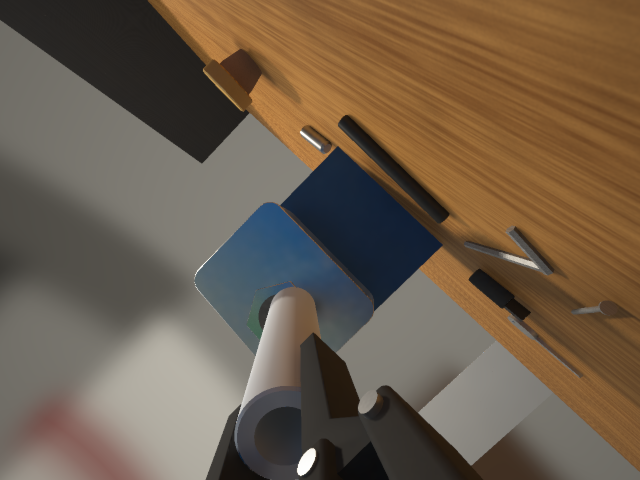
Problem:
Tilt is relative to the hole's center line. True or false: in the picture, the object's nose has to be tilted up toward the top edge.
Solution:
False
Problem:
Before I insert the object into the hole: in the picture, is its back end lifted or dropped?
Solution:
Dropped
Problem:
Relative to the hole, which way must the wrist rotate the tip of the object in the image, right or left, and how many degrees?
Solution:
Right, 13 degrees
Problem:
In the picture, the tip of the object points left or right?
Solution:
left
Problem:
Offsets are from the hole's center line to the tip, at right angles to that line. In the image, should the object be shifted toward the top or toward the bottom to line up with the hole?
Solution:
Toward the bottom
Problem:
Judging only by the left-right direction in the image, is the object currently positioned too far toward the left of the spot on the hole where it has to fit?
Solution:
No
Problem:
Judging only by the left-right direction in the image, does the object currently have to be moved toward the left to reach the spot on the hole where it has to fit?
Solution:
Yes
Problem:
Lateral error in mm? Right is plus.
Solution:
11 mm
